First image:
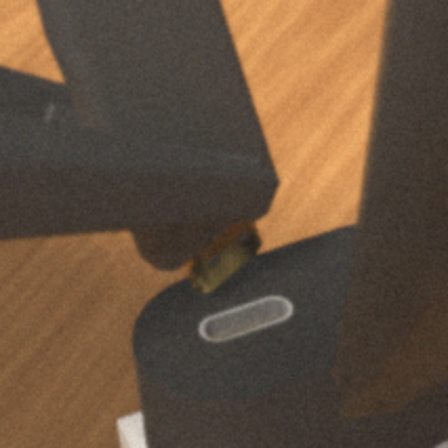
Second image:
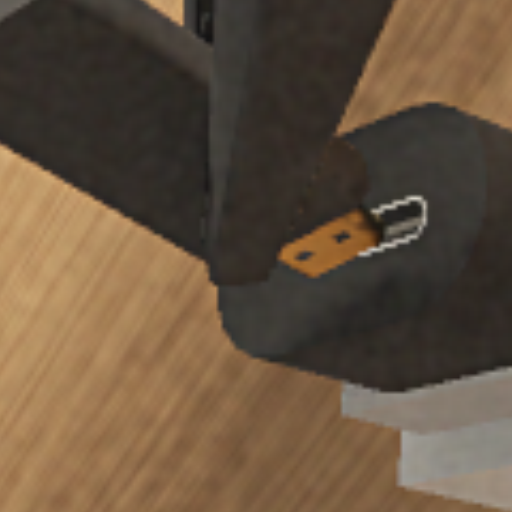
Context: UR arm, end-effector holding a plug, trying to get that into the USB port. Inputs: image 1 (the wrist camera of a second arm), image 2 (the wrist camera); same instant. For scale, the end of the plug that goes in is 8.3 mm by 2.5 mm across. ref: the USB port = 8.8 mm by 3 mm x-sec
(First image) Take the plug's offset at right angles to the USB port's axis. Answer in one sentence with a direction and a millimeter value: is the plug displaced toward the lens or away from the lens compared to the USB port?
It is displaced 2.8 mm away from the lens.
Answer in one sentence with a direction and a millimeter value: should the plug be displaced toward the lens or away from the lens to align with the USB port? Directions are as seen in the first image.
It should be displaced 2.8 mm toward the lens.
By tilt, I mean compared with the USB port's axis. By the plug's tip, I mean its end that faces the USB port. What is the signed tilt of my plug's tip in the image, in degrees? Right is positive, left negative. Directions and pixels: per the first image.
10.4°
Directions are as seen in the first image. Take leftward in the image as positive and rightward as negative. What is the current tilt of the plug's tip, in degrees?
-10.4°
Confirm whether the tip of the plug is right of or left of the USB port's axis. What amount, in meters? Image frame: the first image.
left, 0.0012 m
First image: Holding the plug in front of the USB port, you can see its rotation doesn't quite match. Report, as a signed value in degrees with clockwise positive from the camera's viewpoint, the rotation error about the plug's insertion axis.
-16.7 degrees
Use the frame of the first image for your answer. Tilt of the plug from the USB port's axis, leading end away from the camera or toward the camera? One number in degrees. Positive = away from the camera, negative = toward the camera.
9.4
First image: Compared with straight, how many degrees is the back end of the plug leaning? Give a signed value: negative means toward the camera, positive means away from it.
-9.4°
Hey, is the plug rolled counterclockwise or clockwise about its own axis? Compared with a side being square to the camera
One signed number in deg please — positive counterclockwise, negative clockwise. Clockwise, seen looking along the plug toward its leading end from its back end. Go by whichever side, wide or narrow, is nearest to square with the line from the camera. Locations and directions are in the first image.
25.4
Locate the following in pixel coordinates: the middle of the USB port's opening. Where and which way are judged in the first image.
[246, 318]
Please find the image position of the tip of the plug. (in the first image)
[228, 265]
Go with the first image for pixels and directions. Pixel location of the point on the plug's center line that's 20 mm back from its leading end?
[174, 120]
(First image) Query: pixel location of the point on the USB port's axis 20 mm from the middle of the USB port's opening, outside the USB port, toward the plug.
[231, 149]
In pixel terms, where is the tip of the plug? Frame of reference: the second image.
[345, 248]
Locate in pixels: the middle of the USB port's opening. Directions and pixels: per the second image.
[387, 226]
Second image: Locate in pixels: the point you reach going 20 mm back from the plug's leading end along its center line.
[182, 145]
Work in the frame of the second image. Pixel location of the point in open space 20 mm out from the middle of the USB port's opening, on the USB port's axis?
[189, 159]
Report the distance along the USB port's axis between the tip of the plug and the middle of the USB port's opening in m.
0.0044 m
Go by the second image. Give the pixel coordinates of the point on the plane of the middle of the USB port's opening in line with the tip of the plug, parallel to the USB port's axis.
[387, 262]
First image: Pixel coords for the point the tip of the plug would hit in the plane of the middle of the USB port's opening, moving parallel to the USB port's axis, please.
[231, 300]
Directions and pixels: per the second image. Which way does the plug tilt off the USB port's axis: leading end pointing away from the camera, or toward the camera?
away
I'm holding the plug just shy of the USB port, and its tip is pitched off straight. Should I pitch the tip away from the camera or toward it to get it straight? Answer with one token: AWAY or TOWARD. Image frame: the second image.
TOWARD
